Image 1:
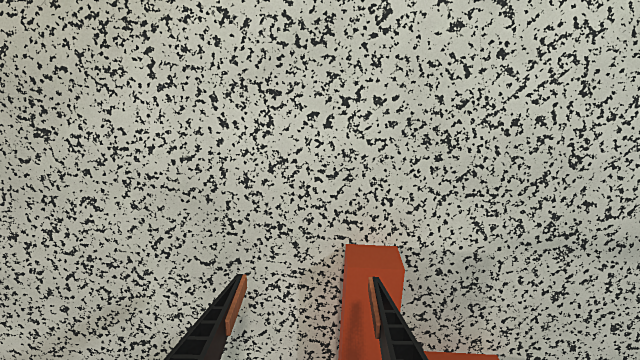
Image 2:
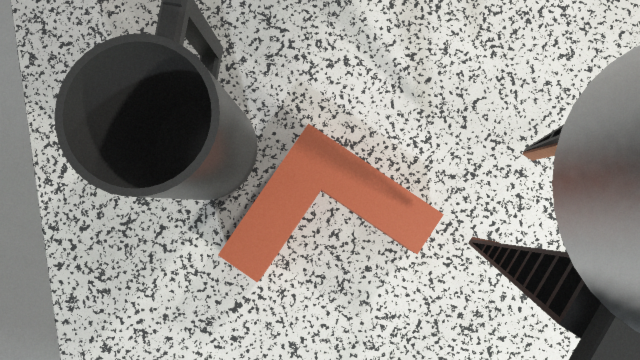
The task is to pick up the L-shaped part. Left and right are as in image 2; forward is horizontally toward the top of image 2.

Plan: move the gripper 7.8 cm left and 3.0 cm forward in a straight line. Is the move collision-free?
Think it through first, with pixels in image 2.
Path of the gripper's tip: (502, 198) to (350, 140)
Height above the table: 6.0 cm to 6.0 cm
Nothing is in the way.
Answer: Yes.
